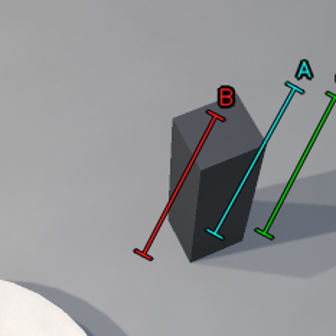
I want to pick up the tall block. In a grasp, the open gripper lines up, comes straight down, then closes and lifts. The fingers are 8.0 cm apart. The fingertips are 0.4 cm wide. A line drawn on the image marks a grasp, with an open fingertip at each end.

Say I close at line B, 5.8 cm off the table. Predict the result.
It slips out as the fingers close.
